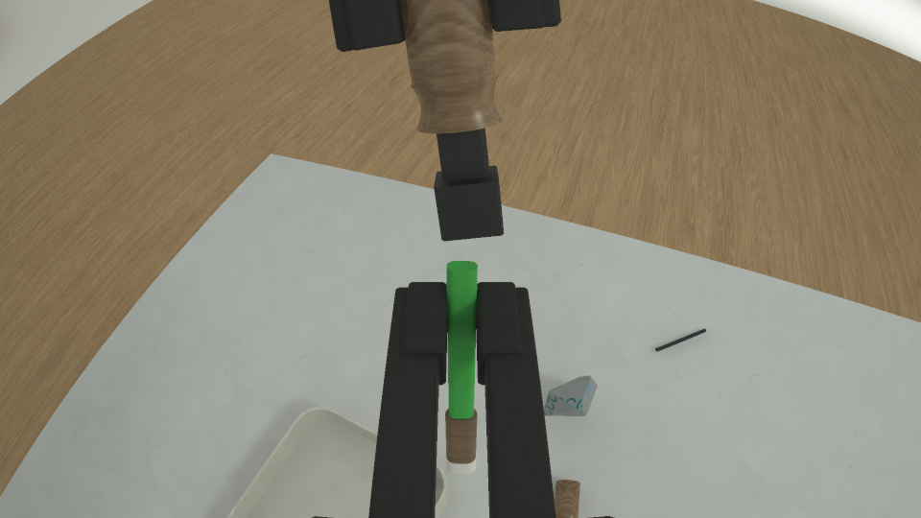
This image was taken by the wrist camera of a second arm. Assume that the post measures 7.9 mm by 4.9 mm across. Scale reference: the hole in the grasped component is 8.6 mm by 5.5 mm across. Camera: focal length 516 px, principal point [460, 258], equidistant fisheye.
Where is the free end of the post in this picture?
[462, 265]

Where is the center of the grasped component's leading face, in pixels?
[472, 228]

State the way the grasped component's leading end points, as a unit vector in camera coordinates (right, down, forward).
[0.12, 0.88, 0.47]

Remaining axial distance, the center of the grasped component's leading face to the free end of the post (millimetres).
12.0 mm

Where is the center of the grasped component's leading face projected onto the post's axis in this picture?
[462, 223]

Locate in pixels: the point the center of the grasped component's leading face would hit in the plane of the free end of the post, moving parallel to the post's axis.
[472, 271]

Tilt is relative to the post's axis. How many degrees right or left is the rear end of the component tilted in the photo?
7° left.

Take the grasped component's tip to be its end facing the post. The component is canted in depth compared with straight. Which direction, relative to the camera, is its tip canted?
Toward the camera

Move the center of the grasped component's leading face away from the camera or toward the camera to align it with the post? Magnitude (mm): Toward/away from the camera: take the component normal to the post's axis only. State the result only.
away, 2.6 mm

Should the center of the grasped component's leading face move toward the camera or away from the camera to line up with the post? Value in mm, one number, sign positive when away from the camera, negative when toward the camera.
2.6
